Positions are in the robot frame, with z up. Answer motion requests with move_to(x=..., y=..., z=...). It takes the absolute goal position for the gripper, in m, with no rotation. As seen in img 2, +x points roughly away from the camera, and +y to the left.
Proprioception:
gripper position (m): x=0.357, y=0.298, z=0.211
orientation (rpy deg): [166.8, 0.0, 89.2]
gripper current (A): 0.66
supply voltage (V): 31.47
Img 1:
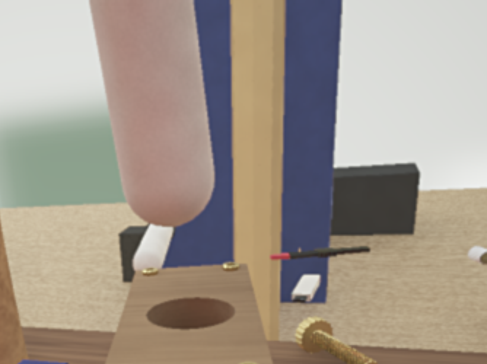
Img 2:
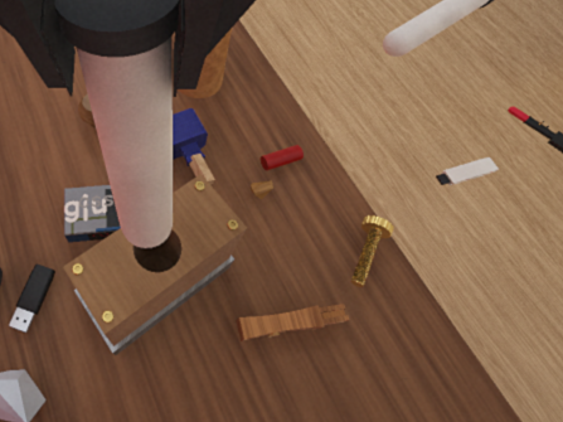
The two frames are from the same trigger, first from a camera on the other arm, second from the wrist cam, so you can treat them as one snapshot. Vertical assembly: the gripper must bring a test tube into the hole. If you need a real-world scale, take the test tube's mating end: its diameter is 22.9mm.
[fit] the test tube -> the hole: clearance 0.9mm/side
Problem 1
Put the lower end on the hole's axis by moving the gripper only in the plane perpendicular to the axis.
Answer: move_to(x=0.357, y=0.293, z=0.211)
